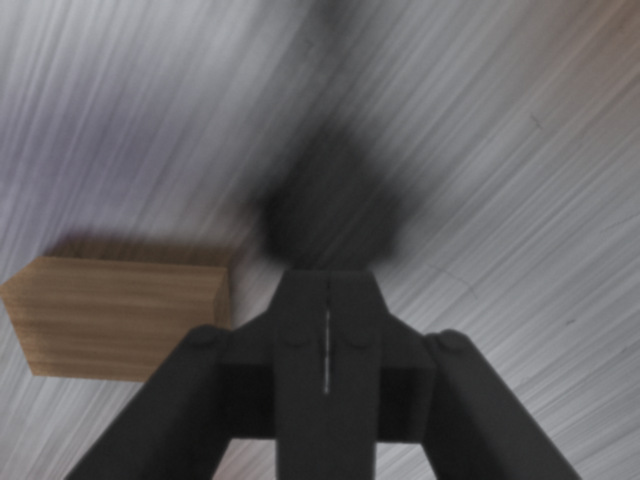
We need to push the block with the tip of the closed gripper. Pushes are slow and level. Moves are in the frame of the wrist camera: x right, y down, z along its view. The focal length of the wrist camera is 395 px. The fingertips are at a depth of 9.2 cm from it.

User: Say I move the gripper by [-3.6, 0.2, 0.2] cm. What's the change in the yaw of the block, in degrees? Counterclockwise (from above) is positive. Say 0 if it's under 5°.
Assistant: 0
